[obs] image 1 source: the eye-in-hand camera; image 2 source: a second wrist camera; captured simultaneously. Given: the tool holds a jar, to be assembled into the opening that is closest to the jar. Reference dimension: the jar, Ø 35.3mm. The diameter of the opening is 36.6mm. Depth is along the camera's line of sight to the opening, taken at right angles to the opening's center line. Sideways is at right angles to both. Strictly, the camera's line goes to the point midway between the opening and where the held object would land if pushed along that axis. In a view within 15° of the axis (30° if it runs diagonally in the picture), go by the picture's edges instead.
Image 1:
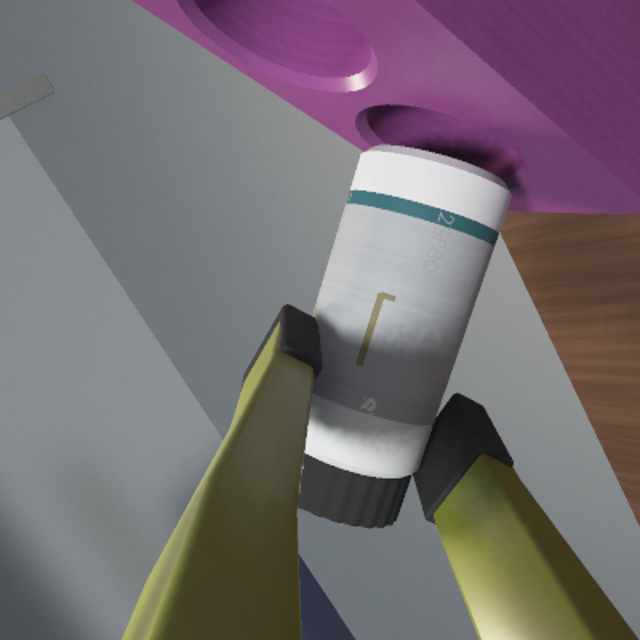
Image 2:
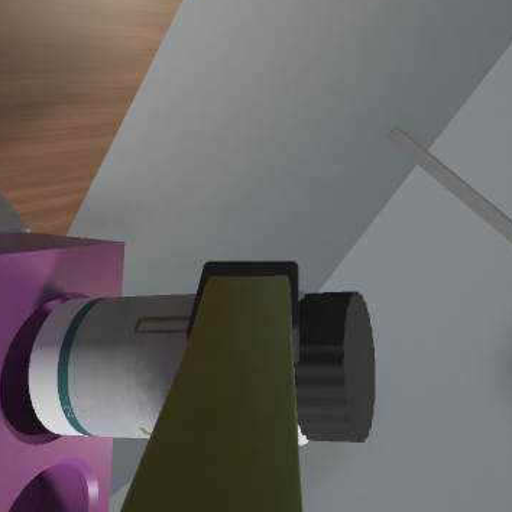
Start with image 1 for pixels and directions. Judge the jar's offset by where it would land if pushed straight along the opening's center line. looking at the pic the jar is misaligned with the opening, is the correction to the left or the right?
to the left
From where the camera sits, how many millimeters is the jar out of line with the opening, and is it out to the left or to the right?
1.1 mm, to the right
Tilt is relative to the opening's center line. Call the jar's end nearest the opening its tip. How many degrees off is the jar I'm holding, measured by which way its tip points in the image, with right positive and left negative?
-4°
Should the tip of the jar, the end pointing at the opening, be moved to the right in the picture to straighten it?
Yes
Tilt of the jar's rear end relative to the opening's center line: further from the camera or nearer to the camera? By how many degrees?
8 degrees further
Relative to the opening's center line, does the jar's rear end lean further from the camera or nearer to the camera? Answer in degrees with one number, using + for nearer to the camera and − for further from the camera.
-8
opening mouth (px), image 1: [439, 151]
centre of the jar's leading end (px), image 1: [437, 168]
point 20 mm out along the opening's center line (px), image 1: [407, 234]
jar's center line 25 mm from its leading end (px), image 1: [403, 275]
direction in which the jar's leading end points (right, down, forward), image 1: [0.28, -0.94, -0.18]
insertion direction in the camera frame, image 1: [0.36, -0.93, -0.04]
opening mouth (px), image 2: [59, 366]
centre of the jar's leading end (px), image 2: [69, 364]
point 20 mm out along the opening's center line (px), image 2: [118, 378]
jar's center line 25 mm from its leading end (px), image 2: [148, 364]
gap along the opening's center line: 3.5 mm
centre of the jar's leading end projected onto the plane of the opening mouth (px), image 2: [59, 362]
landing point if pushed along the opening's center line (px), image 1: [443, 153]
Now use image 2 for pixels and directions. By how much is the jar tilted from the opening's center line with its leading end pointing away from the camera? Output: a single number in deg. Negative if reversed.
-1
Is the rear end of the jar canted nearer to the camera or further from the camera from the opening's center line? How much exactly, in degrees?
1 degree further
